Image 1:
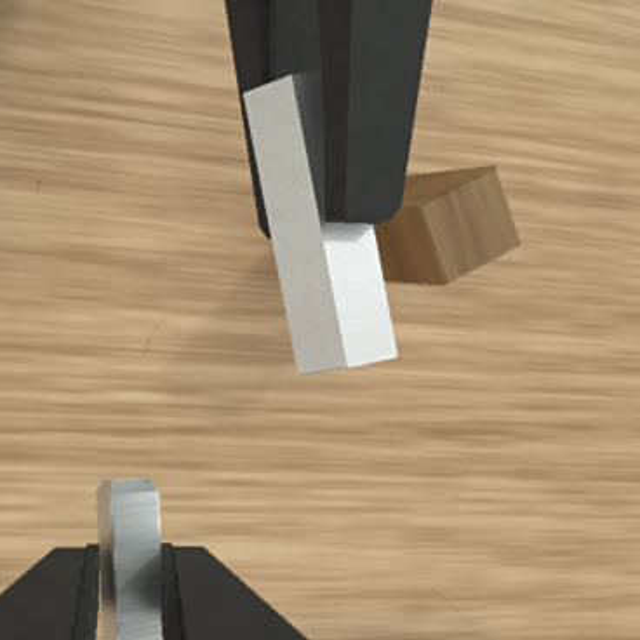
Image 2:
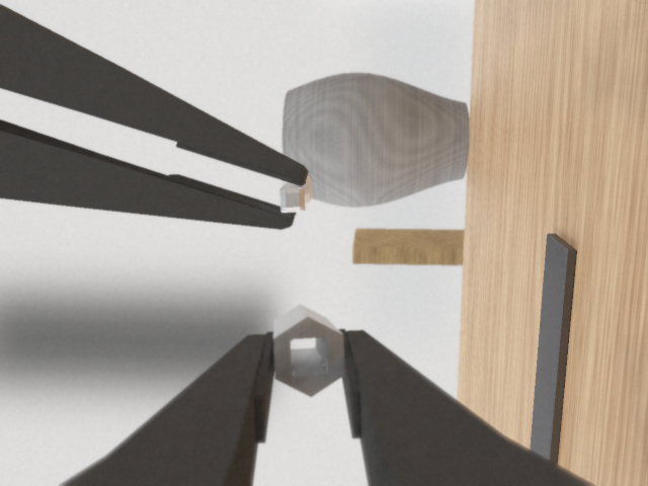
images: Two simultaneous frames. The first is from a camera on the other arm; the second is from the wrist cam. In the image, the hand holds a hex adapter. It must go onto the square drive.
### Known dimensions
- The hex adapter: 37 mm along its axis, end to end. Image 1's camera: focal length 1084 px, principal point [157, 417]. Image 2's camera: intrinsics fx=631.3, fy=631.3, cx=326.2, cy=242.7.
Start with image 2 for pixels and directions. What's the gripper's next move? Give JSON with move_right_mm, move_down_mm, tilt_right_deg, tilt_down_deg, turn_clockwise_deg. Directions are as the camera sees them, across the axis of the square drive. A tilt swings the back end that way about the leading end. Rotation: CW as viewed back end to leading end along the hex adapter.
{"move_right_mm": -2.1, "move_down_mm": -32.0, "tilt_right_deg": -3, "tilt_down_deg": 9, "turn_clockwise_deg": 0}
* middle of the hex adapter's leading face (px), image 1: [347, 365]
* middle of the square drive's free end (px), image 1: [126, 479]
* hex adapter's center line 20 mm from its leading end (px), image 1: [319, 217]
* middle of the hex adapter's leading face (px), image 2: [301, 334]
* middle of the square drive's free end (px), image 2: [292, 200]
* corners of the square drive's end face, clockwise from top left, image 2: [281, 190], [302, 189], [302, 209], [282, 210]
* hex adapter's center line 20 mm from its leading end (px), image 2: [305, 345]
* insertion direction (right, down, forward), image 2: [-0.04, -0.12, 0.99]
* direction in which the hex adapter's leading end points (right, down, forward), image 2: [-0.08, 0.03, 1.00]
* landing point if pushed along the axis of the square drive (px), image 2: [301, 321]
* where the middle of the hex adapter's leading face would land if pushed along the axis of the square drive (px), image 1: [350, 460]
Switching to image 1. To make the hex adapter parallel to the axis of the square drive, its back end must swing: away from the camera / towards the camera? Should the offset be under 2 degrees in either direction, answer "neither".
neither
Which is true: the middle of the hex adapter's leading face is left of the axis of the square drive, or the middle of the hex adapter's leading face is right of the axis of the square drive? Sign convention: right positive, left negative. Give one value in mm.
28.8
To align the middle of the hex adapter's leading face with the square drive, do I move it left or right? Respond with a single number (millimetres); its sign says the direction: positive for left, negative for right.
28.8
